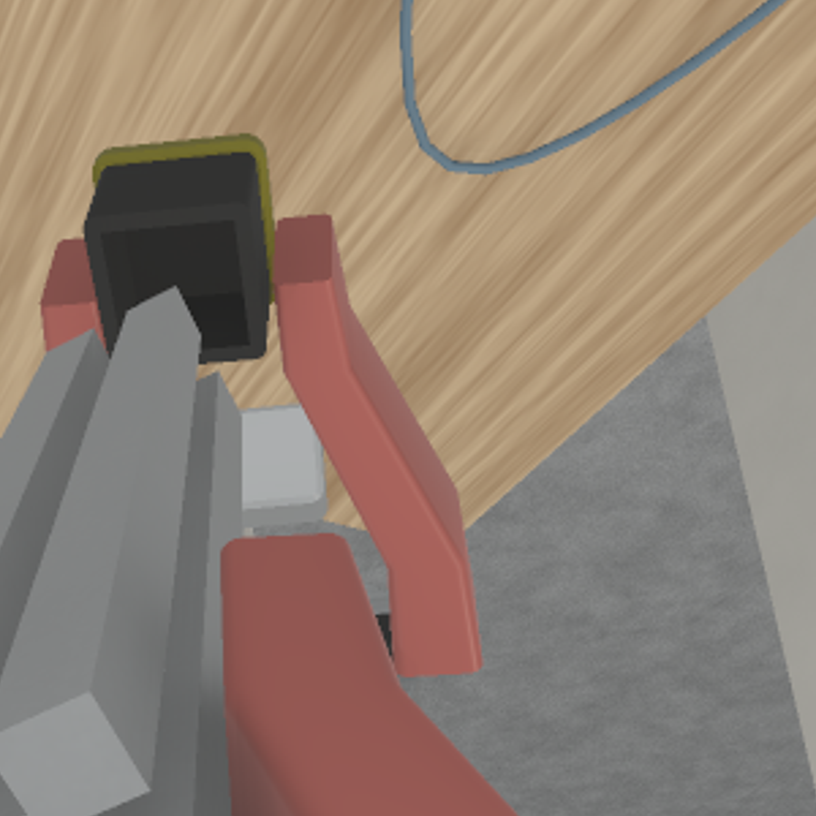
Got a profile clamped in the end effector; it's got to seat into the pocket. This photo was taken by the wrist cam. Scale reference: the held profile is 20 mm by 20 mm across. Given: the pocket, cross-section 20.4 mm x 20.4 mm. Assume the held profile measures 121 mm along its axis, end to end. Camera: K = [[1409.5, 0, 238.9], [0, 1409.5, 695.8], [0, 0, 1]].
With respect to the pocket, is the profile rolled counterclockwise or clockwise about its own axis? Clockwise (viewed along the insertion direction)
Counterclockwise
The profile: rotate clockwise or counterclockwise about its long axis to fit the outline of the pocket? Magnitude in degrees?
20° clockwise
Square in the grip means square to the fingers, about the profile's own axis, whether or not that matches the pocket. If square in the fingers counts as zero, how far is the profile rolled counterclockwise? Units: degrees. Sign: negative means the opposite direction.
23
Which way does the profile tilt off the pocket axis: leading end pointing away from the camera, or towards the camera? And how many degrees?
14° away
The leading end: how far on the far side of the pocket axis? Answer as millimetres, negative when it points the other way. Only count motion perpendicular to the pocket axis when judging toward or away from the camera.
0.5
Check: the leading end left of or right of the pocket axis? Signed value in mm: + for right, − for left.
-1.7
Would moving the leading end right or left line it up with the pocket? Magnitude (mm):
1.7 mm right
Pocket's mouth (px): (176, 290)
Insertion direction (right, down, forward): [0.05, -0.65, 0.76]
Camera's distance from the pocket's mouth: 22.6 cm
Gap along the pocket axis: 30.1 mm
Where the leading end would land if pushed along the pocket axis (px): (165, 290)
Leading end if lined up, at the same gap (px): (158, 384)
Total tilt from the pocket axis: 14°
